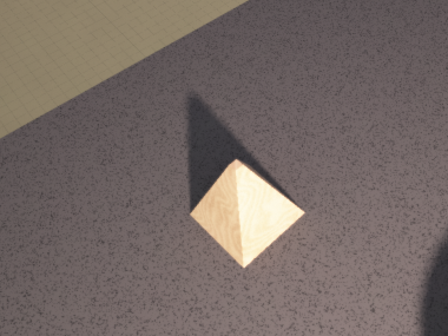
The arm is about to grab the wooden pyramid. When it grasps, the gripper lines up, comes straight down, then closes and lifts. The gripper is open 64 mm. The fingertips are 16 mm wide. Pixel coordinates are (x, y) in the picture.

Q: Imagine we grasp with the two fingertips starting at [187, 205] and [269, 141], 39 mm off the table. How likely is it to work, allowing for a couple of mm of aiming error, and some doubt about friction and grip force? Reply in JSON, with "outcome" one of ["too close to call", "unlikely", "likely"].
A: {"outcome": "likely"}
